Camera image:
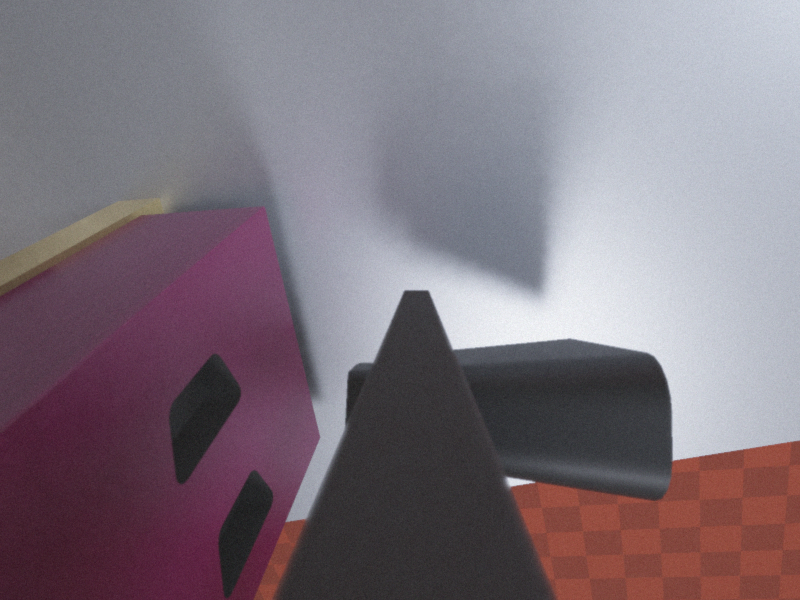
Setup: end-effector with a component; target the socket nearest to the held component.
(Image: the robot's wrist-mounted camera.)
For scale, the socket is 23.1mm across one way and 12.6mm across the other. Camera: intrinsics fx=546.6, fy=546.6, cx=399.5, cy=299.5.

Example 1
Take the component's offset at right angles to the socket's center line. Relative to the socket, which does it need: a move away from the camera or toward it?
toward

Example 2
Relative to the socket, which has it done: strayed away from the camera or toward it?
away

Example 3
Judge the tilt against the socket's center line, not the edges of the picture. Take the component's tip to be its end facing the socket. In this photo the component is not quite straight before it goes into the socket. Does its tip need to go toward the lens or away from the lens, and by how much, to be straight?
Away from the lens, 9.6°

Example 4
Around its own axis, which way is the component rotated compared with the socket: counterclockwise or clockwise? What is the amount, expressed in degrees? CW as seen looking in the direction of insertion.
28.4° clockwise

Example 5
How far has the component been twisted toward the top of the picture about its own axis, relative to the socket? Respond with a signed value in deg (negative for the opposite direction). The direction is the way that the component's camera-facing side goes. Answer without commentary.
28.4

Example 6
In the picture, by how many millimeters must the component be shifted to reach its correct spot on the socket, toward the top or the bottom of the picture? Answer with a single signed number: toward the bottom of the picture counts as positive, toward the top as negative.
+1.5 mm

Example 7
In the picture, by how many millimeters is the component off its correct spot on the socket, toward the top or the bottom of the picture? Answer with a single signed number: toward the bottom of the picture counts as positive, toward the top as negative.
-1.5 mm

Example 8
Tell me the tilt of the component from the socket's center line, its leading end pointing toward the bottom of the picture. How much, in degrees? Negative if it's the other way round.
-0.7

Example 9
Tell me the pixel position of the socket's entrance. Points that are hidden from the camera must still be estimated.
(204, 408)

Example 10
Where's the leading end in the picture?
(352, 398)

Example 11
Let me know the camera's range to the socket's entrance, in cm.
9.7 cm

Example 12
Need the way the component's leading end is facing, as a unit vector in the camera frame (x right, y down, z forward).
[-1.00, -0.01, 0.03]

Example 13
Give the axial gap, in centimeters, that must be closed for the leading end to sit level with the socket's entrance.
2.34 cm

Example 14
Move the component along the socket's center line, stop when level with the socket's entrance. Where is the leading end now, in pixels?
(223, 399)
